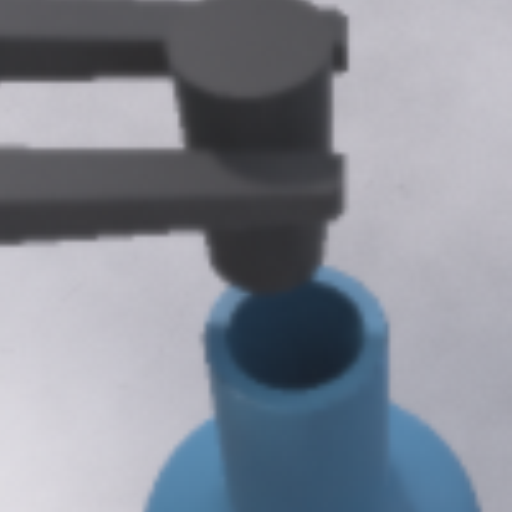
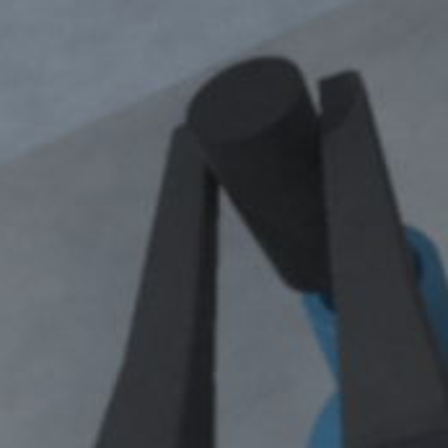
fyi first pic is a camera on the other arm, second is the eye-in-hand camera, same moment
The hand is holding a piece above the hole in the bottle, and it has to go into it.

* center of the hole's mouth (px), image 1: (295, 333)
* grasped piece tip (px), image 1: (267, 250)
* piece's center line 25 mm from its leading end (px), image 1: (252, 73)
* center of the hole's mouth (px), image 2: (369, 274)
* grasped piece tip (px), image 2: (321, 255)
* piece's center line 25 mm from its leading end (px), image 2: (255, 121)
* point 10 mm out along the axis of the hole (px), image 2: (351, 225)
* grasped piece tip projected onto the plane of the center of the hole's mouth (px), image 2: (338, 298)
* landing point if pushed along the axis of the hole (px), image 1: (271, 299)
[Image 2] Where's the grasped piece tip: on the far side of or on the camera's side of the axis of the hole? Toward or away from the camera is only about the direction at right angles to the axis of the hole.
camera's side
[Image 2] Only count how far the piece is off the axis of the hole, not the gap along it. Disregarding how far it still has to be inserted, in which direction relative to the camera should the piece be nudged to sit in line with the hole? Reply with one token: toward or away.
away
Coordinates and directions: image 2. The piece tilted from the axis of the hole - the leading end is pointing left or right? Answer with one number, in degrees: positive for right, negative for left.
3.5
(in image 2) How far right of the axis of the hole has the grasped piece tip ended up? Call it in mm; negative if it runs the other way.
-5
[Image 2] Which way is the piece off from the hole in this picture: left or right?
left
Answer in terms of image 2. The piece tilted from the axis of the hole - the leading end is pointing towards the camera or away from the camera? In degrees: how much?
towards, 0.8°
